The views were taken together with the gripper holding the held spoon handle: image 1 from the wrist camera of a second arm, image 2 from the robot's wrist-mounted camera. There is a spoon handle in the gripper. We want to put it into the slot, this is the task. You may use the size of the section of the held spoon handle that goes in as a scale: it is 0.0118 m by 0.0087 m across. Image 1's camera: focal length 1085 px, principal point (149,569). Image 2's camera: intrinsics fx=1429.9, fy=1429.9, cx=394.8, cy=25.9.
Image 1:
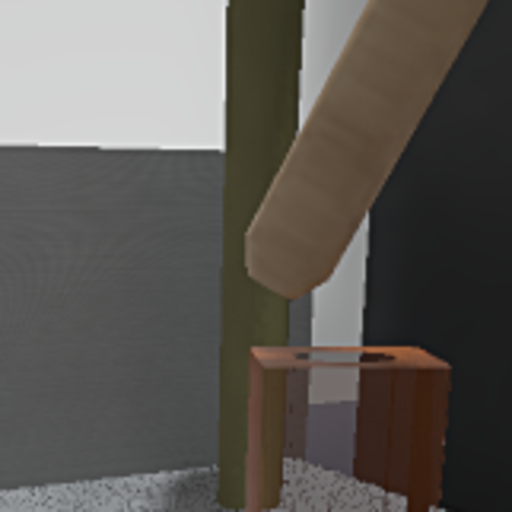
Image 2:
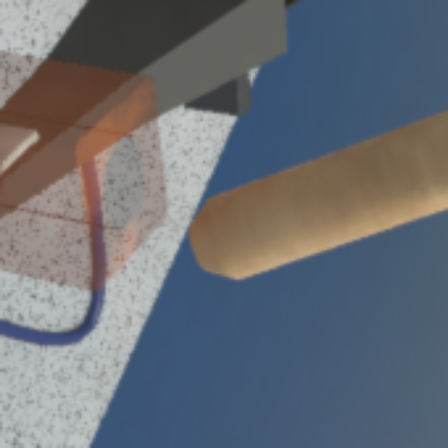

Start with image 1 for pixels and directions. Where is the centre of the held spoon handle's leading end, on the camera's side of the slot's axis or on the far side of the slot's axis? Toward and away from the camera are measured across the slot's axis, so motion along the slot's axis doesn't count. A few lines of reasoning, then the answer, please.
Image 1: leading end at (272,285), slot at (344,356)
Image 2: leading end at (202,246), slot at (124,182)
Let g be the gap along the axis, d the offset away from image 1's camera, and s the offset to the right in image 1
s ≈ -9.6 mm
In image 1 it looks 8.5 mm out along the axis: 0.99 g + 0.13 d = 8.5
In image 2 it looks 12.0 mm out along the axis: 0.88 g - 0.42 d - 0.22 s = 12.0
Solving: g = 9.2 mm, d = -4.4 mm
=> camera's side
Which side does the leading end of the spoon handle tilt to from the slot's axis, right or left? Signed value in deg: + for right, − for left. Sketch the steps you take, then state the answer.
Leading end at (272,285)
30 mm back along its center line: (402,46)
If it were straight, that would be at (281,19)
The difference has a component of 121.7 px right
At about 8.85 px/mm, that's 121.7 / 8.85 = 13.8 mm
Its rear end leans asin(13.8 / 30) = 27° that way, so its leading end points left
=> -27
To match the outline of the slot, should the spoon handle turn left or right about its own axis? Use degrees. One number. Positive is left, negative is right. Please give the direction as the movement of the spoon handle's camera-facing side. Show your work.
Across its leading end, its midline runs from (248,271) to (296,299)
Matched to the slot, that would run from (247,272) to (296,297)
So it's rolled about 17° left
=> -17
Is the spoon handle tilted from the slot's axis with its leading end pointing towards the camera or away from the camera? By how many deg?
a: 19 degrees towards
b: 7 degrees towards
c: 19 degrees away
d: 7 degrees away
d
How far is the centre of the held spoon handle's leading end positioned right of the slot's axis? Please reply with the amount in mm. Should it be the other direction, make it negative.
-9.6
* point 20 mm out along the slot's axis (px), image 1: (354,194)
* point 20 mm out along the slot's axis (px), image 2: (260,209)
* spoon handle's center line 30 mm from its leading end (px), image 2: (395,178)
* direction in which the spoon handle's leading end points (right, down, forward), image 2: [-0.88, 0.35, 0.33]
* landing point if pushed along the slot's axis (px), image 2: (142,234)
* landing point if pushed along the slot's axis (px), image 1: (269,359)
